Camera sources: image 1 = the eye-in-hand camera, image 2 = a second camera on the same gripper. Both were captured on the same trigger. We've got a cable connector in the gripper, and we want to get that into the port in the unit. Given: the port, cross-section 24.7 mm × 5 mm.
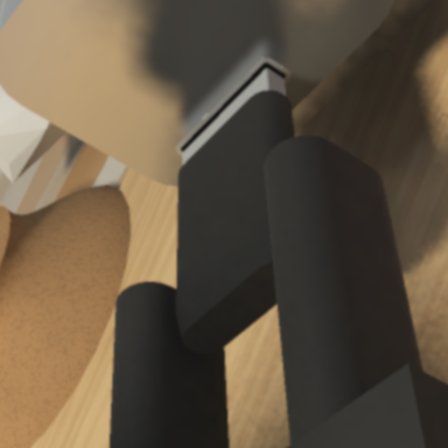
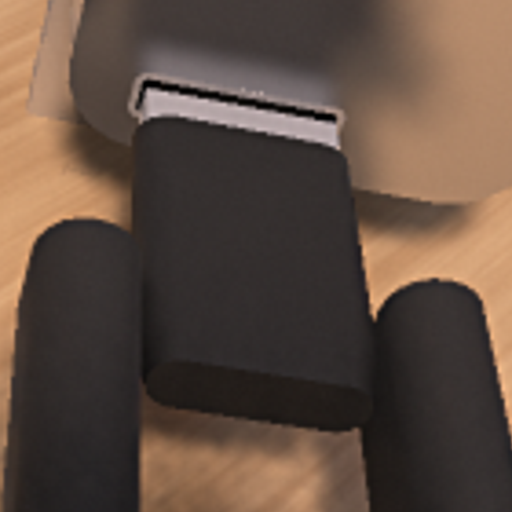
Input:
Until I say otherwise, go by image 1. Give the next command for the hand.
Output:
It's lined up and straight, so push it straight in.

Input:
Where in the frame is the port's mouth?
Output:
[231, 113]

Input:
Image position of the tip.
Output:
[232, 117]

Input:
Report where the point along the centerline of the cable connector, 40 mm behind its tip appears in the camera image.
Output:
[238, 279]

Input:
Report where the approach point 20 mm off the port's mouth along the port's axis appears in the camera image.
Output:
[234, 187]

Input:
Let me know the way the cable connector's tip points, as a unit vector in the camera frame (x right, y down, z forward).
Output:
[0.02, -0.71, 0.71]

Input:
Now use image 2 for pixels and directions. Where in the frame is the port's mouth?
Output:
[236, 112]

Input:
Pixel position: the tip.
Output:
[237, 118]

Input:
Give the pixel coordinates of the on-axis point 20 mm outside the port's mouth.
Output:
[245, 219]

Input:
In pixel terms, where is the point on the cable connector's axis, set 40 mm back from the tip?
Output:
[256, 353]

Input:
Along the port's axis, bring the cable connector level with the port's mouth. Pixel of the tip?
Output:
[237, 113]

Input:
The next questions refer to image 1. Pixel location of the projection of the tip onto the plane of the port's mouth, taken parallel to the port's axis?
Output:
[231, 113]
